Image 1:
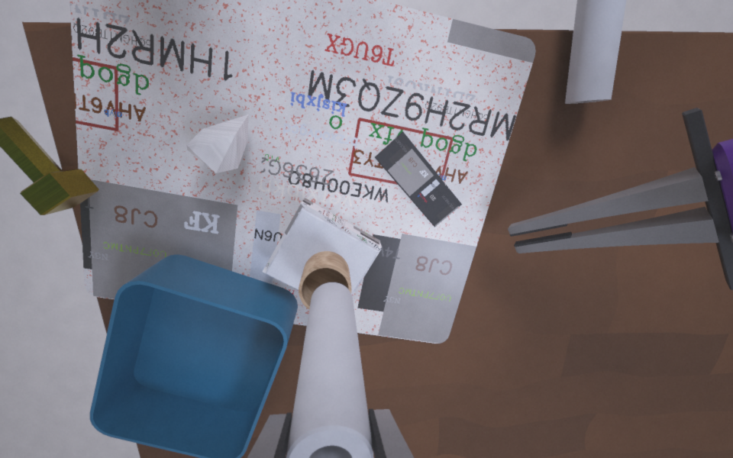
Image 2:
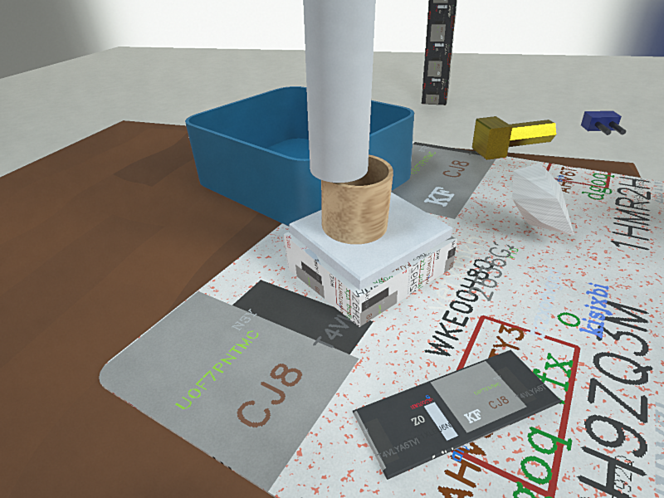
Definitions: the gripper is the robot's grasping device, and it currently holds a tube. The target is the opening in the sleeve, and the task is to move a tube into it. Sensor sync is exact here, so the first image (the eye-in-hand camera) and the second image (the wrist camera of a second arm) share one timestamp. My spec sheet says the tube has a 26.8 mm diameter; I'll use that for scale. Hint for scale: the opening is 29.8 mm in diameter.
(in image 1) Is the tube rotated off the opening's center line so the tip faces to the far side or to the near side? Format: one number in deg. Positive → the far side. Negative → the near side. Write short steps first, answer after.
Tip at (332, 301)
50 mm back along its center line: (331, 347)
If it were straight, that would be at (331, 346)
The difference has a component of 1.6 px to the far side
At about 1.85 px/mm, that's 1.6 / 1.85 = 0.9 mm
Its tail end leans asin(0.9 / 50) = 1° that way, so its tip points to the near side
So: -1

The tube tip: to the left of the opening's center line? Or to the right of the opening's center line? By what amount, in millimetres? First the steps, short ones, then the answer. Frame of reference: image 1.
Tip at (332, 301), opening at (325, 290)
Gap along the axis ≈ 1.3 mm
Pushed straight in, it lands at (332, 301)
Its miss has a component of 7.1 px right
Scale that way ≈ 1.57 px/mm
Offset = 7.1 / 1.57 = 4.5 mm
So: 4.5 mm right

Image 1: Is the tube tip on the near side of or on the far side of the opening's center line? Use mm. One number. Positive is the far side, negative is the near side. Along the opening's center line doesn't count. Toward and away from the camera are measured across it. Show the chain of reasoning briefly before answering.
Image 1: tip at (332, 301), opening at (325, 290)
Image 2: tip at (338, 168), opening at (357, 169)
Let g be the gap along the axis, d the offset away from image 1's camera, and s the offset to the right in image 1
s ≈ 4.5 mm
In image 1 it looks 7.2 mm out along the axis: 0.39 g + 0.92 d - 0.03 s = 7.2
In image 2 it looks 0.3 mm out along the axis: 0.88 g + 0.16 d - 0.45 s = 0.3
Solving: g = 1.3 mm, d = 7.4 mm
So: 7.4

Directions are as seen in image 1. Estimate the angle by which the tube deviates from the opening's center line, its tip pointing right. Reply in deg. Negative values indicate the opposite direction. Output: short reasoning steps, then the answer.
Tip at (332, 301)
50 mm back along its center line: (331, 347)
If it were straight, that would be at (331, 346)
The difference has a component of 0.1 px right
At about 2.07 px/mm, that's 0.1 / 2.07 = 0.0 mm
Its tail end leans asin(0.0 / 50) = 0° that way
So: 0
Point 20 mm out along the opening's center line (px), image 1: (324, 303)
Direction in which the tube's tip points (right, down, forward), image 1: [-0.10, -0.22, 0.97]
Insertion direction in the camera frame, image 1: [-0.10, -0.21, 0.97]
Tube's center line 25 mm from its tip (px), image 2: (339, 115)
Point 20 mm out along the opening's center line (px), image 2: (359, 129)
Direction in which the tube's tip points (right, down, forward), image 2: [0.01, 0.78, 0.62]
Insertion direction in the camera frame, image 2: [-0.01, 0.78, 0.63]
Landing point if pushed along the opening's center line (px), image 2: (338, 170)
